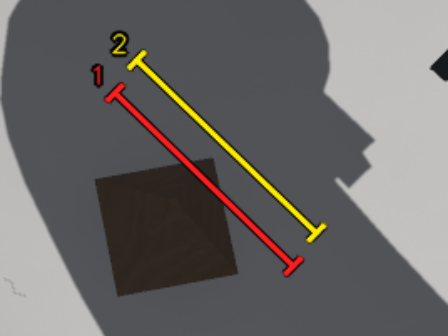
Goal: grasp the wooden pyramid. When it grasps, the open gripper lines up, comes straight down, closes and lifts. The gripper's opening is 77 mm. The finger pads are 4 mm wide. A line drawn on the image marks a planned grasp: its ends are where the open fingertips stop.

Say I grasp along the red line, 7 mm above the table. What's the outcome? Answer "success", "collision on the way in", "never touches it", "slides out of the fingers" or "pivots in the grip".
slides out of the fingers
